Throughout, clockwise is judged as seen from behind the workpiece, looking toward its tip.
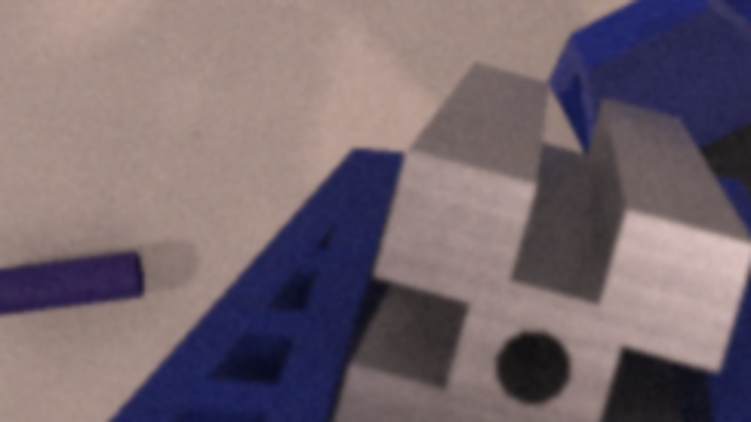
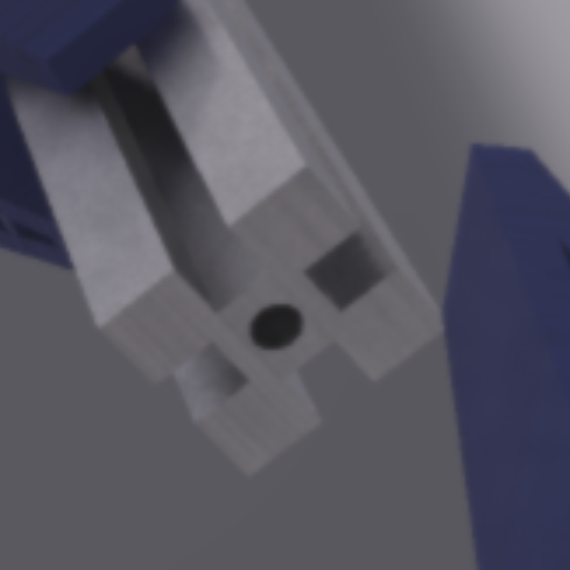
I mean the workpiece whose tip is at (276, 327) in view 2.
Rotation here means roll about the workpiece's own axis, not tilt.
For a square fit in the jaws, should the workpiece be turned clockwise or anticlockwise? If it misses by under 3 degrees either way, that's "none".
anticlockwise
